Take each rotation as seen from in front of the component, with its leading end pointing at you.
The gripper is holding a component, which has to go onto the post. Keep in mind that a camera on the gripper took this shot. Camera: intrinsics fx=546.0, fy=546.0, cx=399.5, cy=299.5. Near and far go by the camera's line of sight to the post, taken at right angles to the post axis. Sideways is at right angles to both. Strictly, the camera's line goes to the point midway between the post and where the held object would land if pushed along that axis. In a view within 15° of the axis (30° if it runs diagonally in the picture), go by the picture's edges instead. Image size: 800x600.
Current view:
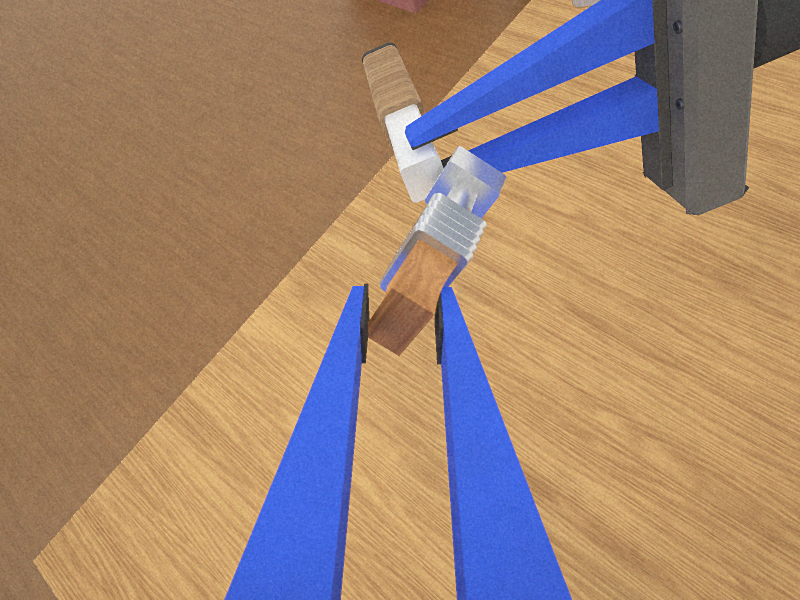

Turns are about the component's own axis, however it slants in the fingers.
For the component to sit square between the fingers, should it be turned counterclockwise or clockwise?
Clockwise
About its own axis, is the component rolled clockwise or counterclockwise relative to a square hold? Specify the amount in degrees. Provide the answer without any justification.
Counterclockwise, 25°
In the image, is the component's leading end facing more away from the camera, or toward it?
Away
